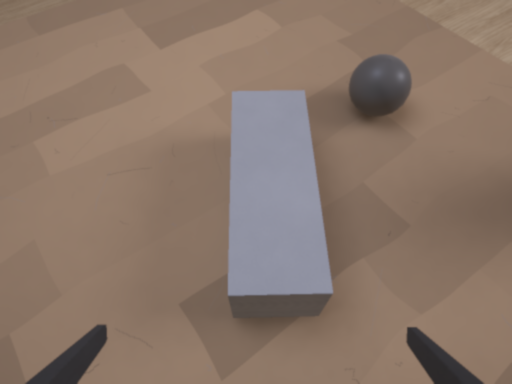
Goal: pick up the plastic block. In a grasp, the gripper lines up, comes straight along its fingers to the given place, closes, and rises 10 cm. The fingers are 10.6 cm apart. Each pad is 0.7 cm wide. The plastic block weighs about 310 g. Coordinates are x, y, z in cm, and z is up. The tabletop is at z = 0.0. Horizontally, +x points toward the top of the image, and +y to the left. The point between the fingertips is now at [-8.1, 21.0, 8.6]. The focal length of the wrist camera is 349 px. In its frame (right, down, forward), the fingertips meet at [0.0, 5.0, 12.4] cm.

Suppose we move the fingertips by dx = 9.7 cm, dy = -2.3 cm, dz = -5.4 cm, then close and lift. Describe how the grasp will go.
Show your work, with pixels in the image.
Open fingertips: [209, 186] and [377, 187]
Their height above the table: 3.2 cm
Way in: clear.
The fingers overlap it by 2.2 cm from their tips.
Width at the pads: 5.1 cm
Once gripped, the pads press on it head-on.
Weight: about 310 g
Center of mass: [271, 194]
The pads can hold that.
Answer: It's held firmly, and lifts cleanly.

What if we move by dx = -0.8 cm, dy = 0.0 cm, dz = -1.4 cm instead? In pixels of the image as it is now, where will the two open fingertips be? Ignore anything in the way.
[115, 362] and [398, 364]

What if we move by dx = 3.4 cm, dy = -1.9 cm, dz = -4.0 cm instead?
[188, 276] and [399, 277]

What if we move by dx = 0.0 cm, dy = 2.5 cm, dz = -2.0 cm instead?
[63, 342] and [326, 344]
